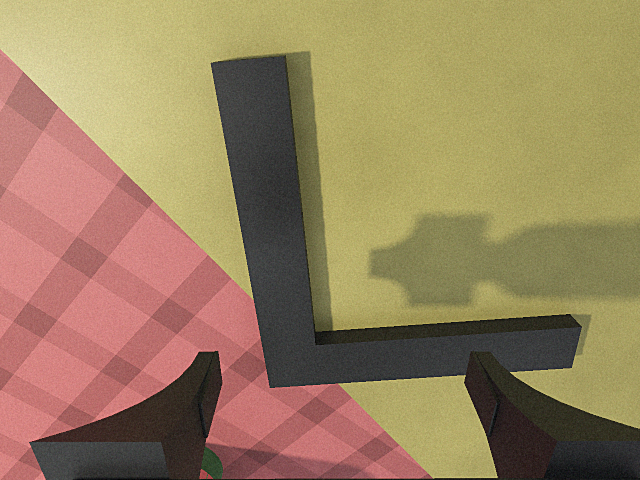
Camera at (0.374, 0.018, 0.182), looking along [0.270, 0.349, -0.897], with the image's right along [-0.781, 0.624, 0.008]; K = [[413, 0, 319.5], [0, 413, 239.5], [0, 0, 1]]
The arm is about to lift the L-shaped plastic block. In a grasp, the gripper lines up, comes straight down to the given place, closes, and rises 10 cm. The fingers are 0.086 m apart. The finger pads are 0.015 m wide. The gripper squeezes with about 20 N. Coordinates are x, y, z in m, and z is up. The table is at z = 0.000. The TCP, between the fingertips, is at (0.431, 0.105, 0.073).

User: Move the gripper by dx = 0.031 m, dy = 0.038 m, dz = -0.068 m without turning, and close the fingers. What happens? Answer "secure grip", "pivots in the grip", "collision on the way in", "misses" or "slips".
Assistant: collision on the way in

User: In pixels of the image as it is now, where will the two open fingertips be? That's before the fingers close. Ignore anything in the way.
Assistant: (254, 346) and (411, 346)
